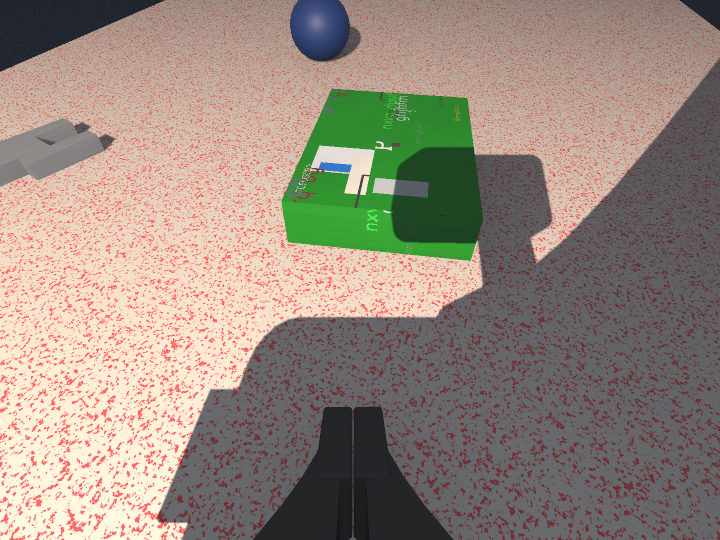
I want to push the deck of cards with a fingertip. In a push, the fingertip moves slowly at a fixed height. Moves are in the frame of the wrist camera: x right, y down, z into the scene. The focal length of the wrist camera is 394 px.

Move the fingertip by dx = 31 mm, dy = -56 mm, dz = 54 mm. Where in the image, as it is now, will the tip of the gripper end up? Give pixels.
(437, 224)

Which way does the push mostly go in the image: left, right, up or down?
up

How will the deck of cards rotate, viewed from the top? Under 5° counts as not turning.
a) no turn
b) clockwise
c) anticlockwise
c

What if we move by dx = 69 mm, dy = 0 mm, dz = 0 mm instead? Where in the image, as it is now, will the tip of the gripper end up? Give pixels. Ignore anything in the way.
(641, 432)
